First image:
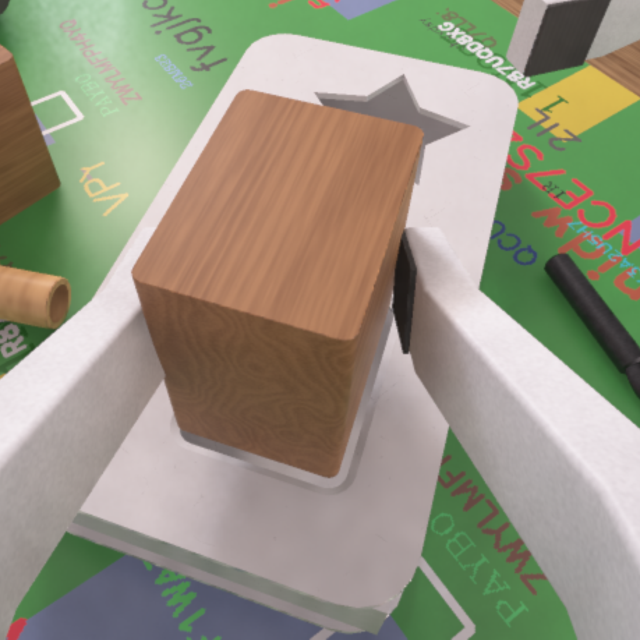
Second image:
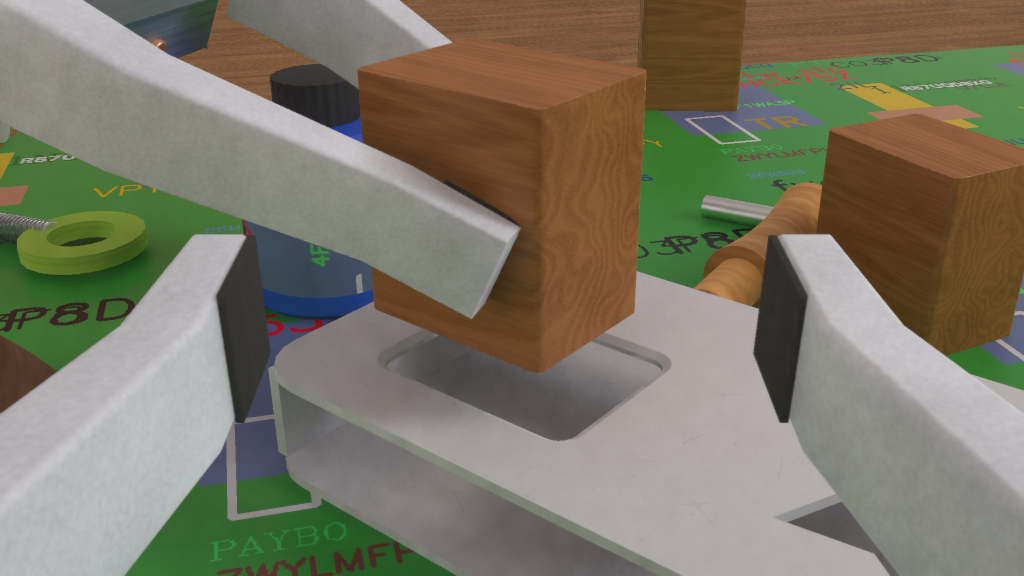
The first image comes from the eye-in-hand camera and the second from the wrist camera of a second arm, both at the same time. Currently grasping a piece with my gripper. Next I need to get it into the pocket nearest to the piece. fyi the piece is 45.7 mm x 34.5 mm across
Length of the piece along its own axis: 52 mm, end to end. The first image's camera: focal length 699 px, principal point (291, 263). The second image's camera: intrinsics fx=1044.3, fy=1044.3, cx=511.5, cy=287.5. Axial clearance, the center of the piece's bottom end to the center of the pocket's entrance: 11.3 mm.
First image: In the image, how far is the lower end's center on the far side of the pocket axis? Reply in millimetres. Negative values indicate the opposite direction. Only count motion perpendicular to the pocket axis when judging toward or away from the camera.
-4.6
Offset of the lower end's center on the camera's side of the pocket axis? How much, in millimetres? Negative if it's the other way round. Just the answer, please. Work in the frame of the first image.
4.6
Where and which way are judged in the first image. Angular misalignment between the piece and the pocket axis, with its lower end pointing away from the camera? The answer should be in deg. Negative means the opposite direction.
0
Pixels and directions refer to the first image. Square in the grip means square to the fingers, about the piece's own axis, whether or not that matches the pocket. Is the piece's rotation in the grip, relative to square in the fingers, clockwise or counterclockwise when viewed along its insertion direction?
Clockwise
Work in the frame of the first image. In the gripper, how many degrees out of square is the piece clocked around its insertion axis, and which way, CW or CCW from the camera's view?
19° CW
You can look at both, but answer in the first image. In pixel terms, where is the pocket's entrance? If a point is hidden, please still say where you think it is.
(292, 365)
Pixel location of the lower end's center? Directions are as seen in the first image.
(289, 358)
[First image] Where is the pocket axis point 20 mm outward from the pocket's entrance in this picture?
(292, 318)
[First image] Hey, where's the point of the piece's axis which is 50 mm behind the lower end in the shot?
(289, 202)
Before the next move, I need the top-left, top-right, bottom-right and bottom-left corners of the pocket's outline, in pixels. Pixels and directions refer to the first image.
(252, 263), (398, 303), (342, 491), (172, 435)
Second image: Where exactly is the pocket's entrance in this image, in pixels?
(523, 360)
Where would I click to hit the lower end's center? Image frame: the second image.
(503, 309)
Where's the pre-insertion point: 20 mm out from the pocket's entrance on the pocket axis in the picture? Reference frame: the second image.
(523, 276)
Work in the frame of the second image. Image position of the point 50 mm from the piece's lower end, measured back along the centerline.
(501, 77)
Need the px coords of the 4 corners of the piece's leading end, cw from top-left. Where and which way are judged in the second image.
(369, 307), (475, 255), (638, 310), (539, 375)
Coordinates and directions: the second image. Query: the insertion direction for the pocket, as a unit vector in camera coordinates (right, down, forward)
[0.01, 0.90, 0.44]
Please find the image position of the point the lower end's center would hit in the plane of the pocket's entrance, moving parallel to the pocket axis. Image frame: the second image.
(504, 355)
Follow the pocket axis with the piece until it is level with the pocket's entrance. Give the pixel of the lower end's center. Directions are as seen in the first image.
(290, 382)
